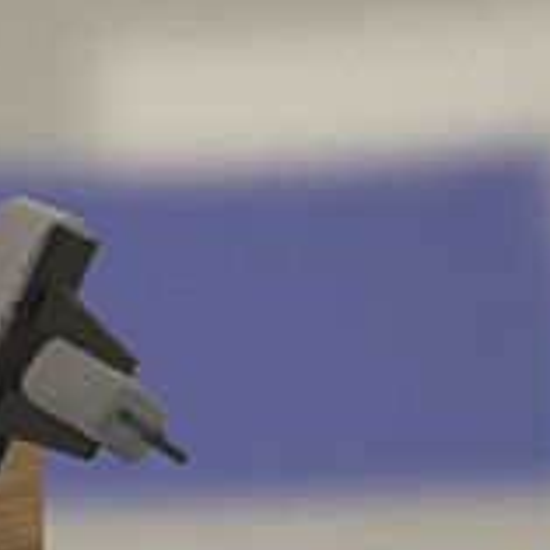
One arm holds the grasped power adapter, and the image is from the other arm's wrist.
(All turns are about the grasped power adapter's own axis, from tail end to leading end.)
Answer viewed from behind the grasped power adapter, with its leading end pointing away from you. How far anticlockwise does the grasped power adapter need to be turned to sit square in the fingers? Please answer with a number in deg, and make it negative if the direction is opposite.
-16
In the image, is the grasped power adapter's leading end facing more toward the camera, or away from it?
Toward
